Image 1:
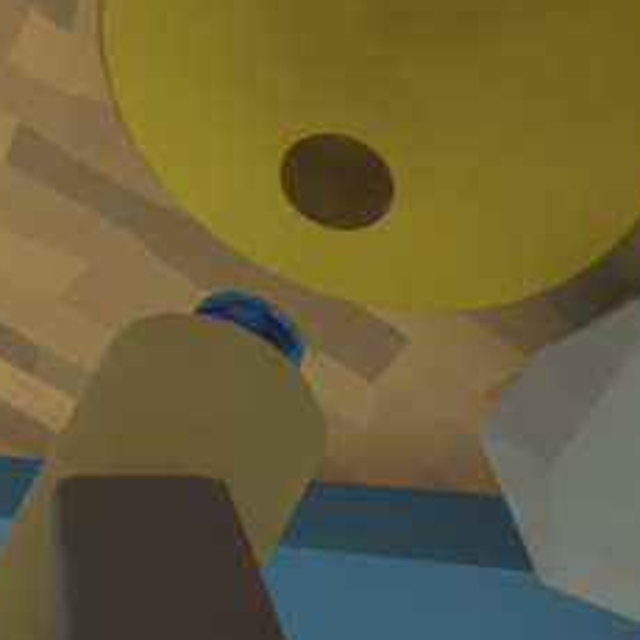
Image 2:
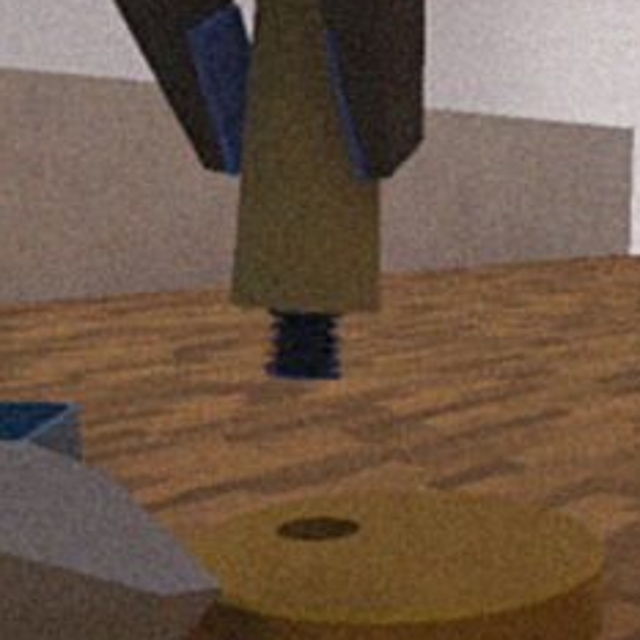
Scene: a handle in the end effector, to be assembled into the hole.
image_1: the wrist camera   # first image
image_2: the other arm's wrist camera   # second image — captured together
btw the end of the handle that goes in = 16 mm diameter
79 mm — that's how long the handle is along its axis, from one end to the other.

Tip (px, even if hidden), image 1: [247, 338]
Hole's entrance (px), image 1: [336, 183]
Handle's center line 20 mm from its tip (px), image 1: [193, 442]
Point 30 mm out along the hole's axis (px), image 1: [293, 322]
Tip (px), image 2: [303, 377]
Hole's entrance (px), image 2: [318, 528]
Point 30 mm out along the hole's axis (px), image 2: [314, 382]
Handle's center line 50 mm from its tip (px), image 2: [313, 125]
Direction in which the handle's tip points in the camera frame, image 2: [-0.07, 0.99, 0.11]
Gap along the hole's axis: 30.0 mm
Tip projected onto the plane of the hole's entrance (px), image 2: [307, 519]
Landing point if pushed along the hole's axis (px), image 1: [295, 199]
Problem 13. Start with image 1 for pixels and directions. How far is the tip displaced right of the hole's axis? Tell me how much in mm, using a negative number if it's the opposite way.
-4.9
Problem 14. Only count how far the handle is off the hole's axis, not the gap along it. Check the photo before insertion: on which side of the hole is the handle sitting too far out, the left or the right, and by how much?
The left, 4.9 mm
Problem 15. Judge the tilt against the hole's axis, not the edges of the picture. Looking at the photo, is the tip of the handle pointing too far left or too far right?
It's pointing too far right.
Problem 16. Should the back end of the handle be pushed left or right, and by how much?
Right, 5°
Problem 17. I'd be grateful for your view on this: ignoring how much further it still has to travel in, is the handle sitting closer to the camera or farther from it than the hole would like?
farther
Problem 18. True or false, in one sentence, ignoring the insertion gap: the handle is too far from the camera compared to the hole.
True, it is too far from the camera.
